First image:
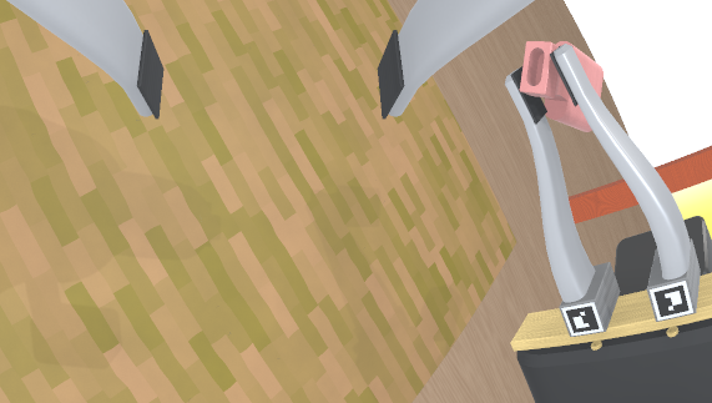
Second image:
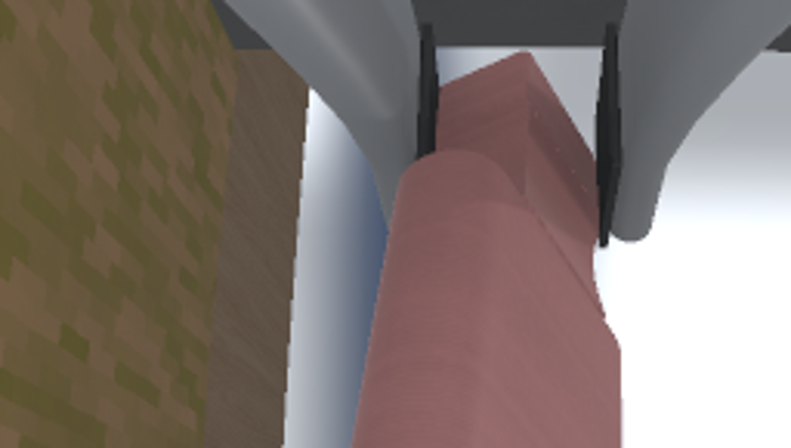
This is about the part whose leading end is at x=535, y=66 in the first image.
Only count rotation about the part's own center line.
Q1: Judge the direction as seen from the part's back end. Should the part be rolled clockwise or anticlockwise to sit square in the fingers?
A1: Clockwise
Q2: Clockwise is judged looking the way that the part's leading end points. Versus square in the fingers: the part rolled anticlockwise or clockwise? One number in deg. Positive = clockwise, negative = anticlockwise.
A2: -28
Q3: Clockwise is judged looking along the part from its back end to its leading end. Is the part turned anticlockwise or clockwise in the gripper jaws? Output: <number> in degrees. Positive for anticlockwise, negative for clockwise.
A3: 28
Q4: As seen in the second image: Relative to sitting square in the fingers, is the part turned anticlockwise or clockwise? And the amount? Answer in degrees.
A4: Anticlockwise, 28 degrees
